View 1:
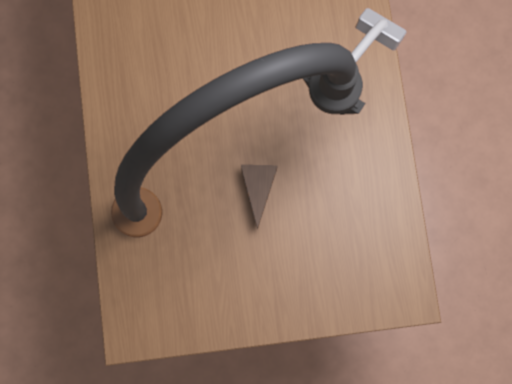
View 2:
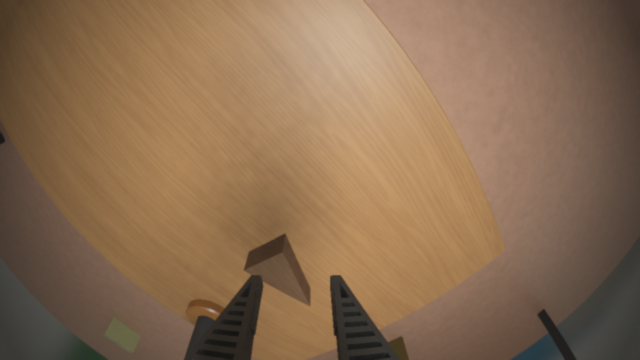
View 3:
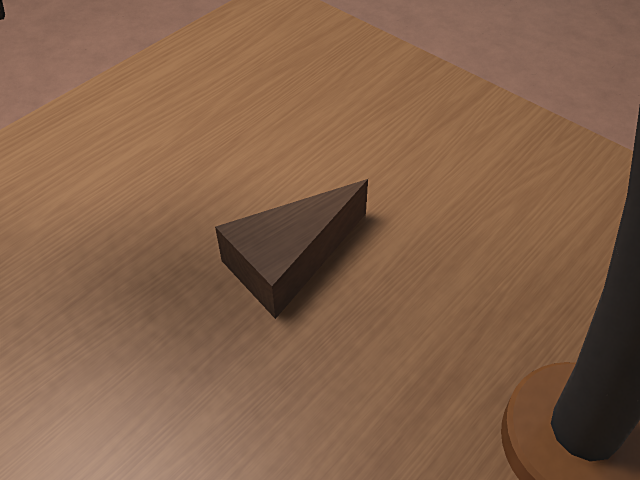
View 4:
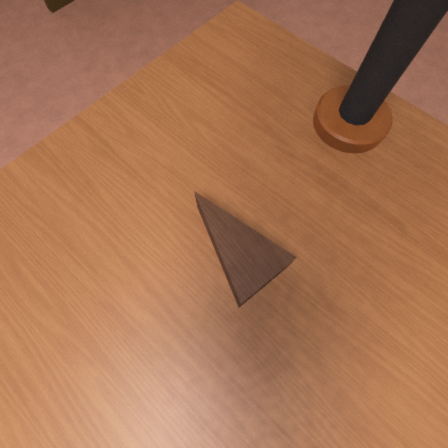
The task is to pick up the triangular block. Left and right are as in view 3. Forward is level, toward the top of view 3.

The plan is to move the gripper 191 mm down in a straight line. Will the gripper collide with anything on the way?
Yes
